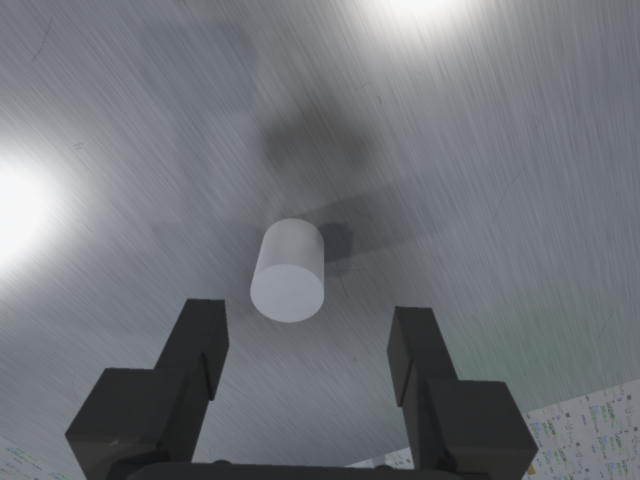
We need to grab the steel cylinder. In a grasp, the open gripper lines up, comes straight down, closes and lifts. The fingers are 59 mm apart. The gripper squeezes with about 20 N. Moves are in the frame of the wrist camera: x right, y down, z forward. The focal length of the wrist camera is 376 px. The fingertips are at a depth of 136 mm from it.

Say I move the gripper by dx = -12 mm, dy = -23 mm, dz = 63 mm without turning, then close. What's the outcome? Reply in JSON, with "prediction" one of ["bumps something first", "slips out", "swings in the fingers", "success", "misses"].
{"prediction": "success"}

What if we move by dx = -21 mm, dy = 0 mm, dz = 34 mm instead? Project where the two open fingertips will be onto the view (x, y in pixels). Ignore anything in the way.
[199, 305] and [330, 310]
